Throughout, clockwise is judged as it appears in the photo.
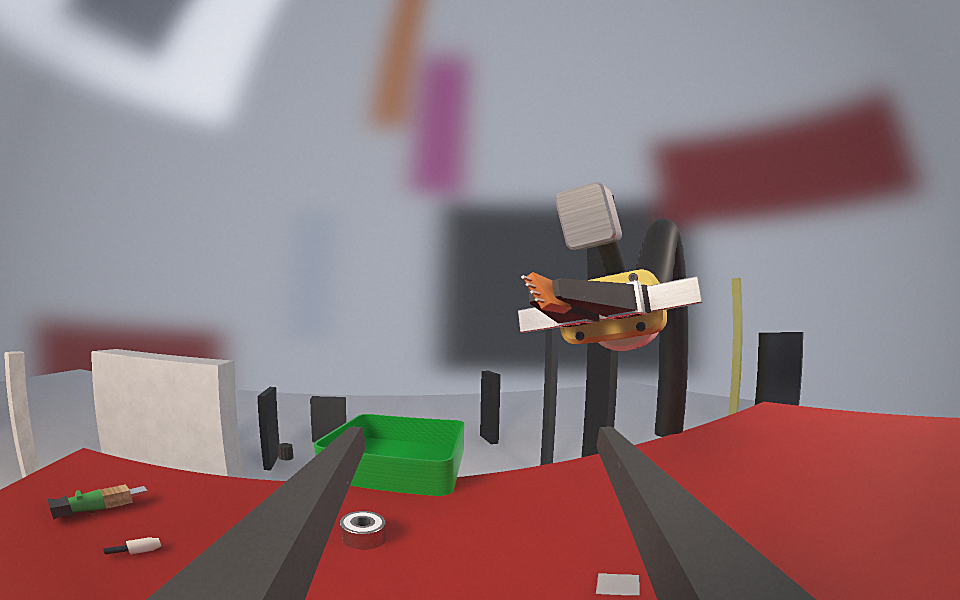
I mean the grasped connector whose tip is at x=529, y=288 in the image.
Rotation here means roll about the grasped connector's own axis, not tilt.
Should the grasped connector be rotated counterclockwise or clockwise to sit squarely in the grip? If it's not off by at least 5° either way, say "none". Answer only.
Clockwise

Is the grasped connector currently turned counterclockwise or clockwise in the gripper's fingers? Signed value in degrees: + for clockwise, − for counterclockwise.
-24
